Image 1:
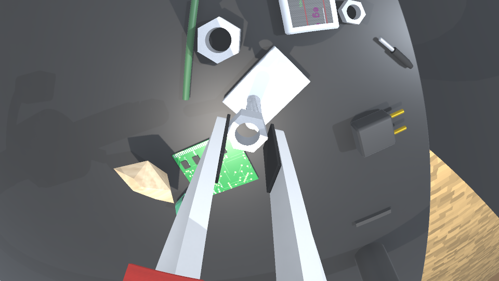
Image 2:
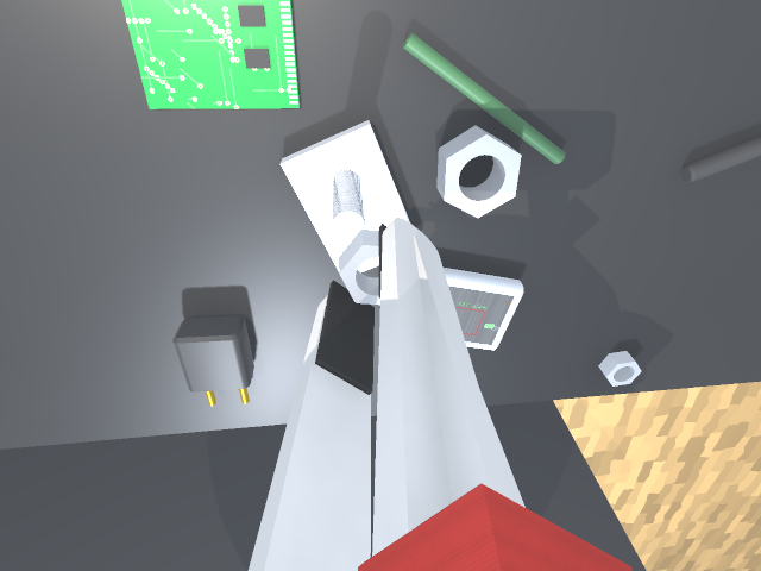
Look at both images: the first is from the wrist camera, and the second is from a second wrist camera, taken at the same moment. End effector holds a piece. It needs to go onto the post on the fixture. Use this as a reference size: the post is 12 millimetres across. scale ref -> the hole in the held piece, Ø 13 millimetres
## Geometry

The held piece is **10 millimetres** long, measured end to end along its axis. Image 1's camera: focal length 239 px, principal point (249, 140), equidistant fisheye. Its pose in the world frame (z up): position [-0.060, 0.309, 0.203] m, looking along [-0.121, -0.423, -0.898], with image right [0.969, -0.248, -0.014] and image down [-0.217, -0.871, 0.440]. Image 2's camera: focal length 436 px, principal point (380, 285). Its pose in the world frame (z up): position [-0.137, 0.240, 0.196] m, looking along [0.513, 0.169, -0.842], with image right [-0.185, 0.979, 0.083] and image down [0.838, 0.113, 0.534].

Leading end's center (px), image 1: (247, 126)
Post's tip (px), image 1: (253, 121)
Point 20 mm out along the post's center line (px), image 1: (253, 134)
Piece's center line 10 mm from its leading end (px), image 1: (247, 134)
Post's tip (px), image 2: (348, 226)
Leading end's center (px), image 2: (375, 259)
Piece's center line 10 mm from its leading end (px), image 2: (378, 276)
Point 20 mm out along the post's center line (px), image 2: (350, 253)
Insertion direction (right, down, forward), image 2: [-0.08, -0.53, 0.84]
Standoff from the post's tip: 25 mm
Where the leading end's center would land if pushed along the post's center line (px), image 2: (370, 225)
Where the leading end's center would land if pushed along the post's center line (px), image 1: (248, 111)
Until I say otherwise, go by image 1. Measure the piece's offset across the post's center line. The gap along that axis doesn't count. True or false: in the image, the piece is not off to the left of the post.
False
